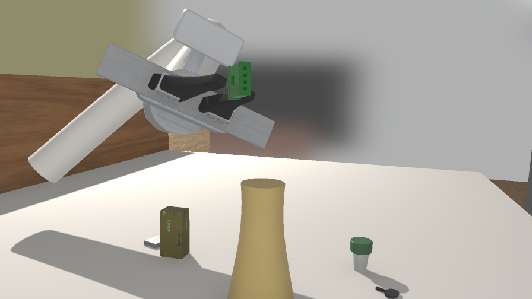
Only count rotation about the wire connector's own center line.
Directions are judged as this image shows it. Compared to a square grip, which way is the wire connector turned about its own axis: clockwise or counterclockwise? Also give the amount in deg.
Counterclockwise, 24°

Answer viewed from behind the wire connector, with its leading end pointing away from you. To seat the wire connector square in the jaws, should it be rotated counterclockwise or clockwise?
Counterclockwise

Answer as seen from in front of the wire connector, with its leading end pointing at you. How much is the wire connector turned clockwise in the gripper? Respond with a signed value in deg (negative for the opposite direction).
-24

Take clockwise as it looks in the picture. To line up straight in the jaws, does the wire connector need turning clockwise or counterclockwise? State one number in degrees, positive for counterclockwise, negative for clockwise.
-24
